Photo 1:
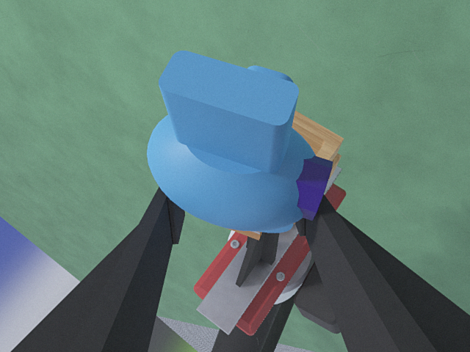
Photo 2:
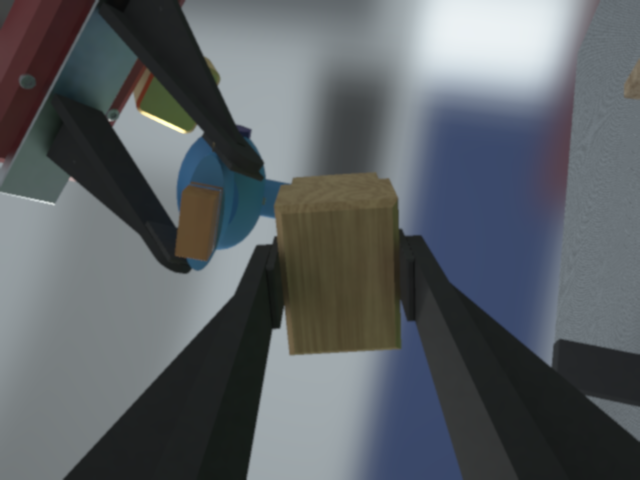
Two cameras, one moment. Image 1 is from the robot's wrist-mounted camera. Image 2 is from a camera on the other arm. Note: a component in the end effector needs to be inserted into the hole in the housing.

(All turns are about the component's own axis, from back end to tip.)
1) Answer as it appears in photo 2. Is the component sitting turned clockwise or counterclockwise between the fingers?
counterclockwise

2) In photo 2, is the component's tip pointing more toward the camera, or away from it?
toward
